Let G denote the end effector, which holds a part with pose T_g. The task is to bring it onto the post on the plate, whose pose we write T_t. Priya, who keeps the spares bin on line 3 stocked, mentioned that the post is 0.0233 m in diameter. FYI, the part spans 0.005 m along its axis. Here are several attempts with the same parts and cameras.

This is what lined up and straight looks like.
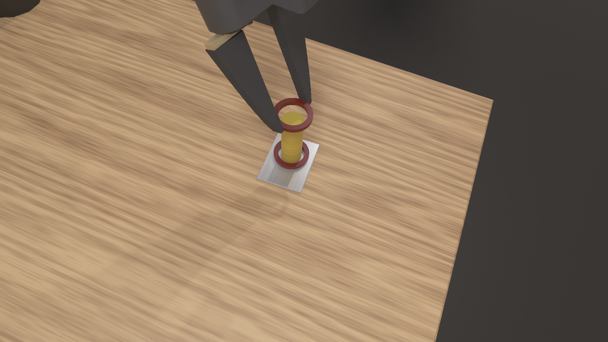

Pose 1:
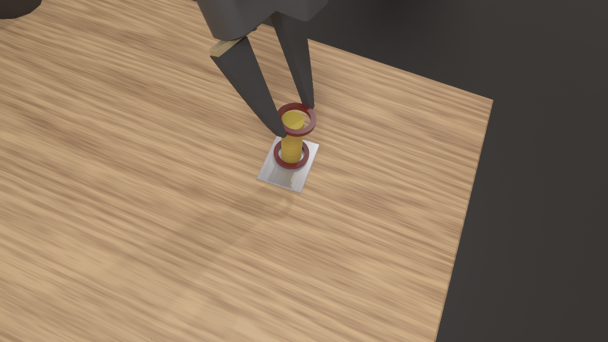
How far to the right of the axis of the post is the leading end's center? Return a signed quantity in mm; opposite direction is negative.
+3.1
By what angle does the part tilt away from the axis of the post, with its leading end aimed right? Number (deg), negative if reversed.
-2.4
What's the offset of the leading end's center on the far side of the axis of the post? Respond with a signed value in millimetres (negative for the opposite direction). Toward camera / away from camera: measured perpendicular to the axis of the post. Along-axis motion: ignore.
-2.1
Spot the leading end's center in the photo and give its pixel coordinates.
(295, 121)
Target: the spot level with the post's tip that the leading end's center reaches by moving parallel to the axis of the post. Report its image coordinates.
(295, 122)
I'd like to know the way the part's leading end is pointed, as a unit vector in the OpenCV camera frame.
[-0.09, 0.54, 0.83]

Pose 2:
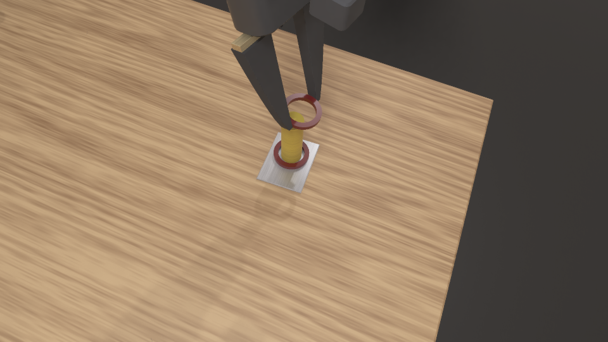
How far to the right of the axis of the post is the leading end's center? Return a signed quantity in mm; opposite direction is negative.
+8.0
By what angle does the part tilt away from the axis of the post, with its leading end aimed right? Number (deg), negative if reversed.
-6.0
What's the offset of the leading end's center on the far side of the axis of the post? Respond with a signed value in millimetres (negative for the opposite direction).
+2.1
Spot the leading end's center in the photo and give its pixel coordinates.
(301, 112)
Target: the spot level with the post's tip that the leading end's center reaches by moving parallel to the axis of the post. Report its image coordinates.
(300, 119)
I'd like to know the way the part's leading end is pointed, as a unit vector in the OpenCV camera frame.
[-0.15, 0.44, 0.88]

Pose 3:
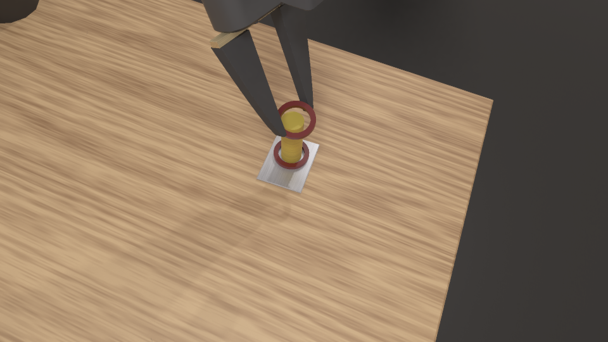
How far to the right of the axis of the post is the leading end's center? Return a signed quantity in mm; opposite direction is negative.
+3.0
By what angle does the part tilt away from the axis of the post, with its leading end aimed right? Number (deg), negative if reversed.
+3.3
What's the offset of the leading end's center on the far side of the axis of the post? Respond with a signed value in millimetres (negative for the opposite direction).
-5.4
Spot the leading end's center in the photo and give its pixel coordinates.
(295, 121)
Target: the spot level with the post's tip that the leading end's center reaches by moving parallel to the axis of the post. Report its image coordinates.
(295, 124)
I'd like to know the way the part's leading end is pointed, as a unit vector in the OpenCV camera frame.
[0.02, 0.32, 0.95]

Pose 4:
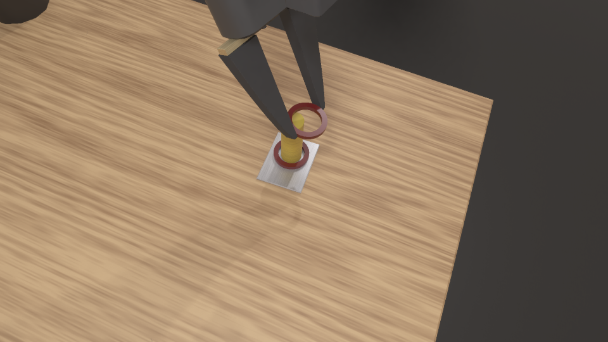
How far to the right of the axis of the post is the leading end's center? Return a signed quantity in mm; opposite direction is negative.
+13.6
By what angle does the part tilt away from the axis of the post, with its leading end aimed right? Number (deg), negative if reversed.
-4.1
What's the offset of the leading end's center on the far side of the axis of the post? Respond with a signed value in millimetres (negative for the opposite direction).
-8.9
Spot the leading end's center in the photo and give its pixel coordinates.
(306, 122)
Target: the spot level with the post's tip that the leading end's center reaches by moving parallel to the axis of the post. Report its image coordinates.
(305, 128)
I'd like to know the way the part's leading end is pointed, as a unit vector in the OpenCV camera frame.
[-0.12, 0.47, 0.88]

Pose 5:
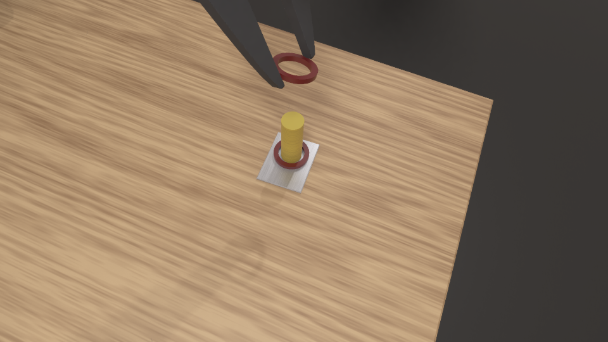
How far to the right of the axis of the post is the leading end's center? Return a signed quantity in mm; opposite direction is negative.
-0.8
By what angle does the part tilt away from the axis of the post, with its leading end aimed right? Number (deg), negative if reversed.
-9.3
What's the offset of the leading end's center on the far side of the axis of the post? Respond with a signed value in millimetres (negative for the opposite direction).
-4.1
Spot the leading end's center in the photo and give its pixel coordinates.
(293, 70)
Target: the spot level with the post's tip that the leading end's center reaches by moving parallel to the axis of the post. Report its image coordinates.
(291, 123)
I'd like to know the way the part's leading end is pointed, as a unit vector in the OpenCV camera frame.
[-0.21, 0.69, 0.69]

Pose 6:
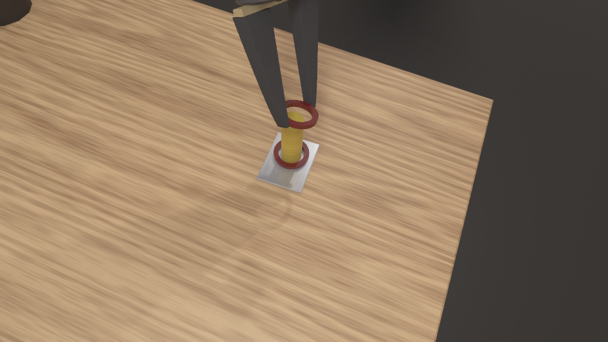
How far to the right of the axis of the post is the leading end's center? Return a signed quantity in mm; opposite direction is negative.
+4.5
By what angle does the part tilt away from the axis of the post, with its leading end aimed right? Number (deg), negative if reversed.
-8.9
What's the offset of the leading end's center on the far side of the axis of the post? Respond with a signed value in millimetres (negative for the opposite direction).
-3.1
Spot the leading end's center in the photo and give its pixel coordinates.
(297, 116)
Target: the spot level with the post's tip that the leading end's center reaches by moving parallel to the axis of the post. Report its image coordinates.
(297, 123)
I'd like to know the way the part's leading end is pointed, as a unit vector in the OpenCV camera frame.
[-0.21, 0.69, 0.69]

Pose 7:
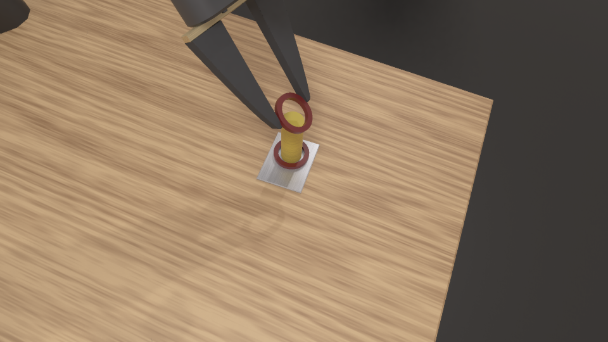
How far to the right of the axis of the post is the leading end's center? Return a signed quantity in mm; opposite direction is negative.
-0.5
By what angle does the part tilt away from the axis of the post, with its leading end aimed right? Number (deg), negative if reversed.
-32.3
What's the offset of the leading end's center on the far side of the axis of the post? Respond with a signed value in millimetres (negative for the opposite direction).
-9.3
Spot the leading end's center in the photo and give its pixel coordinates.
(292, 114)
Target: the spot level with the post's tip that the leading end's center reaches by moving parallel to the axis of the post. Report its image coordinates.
(291, 127)
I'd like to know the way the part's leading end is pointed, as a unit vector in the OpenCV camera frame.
[-0.57, 0.28, 0.77]
